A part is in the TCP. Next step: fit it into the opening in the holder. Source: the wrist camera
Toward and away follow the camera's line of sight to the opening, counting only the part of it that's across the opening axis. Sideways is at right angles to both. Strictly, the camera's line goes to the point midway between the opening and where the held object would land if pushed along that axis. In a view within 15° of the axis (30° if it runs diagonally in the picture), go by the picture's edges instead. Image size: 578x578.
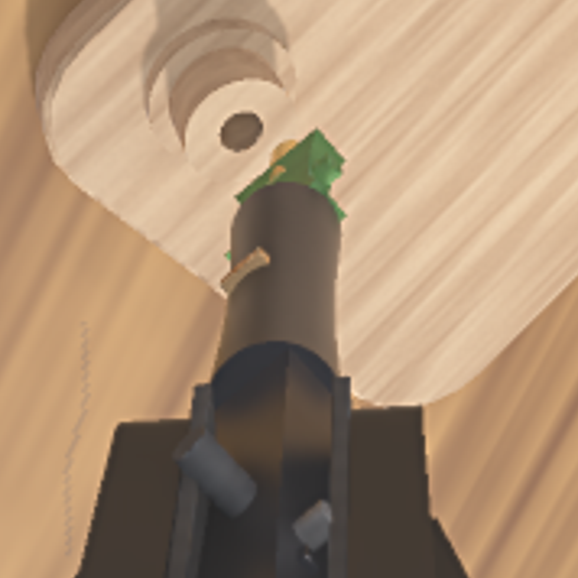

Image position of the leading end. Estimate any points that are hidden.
[291, 157]
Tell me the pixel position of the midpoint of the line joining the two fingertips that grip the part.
[277, 448]
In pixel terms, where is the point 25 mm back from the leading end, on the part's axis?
[283, 271]
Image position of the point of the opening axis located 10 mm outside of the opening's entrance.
[271, 189]
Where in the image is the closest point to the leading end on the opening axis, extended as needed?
[257, 163]
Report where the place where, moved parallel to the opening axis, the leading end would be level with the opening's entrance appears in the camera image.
[274, 126]
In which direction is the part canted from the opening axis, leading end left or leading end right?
Right
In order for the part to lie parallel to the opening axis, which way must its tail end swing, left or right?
Right
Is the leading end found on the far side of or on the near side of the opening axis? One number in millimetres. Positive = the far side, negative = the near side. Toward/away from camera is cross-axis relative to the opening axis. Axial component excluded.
+1.4
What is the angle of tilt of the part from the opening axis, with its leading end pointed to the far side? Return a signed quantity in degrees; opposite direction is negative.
+20
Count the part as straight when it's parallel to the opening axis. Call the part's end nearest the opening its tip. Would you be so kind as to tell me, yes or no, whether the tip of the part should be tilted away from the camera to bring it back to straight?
No
